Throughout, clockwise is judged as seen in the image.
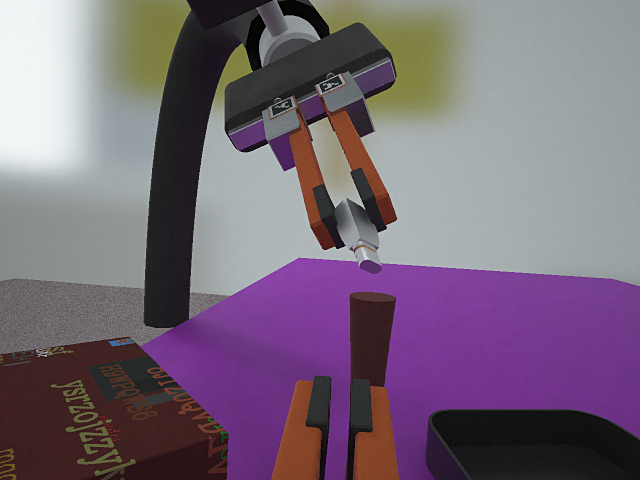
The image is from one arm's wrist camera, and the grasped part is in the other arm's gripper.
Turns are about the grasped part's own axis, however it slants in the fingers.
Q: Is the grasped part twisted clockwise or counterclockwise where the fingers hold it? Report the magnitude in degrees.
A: 29.8° counterclockwise
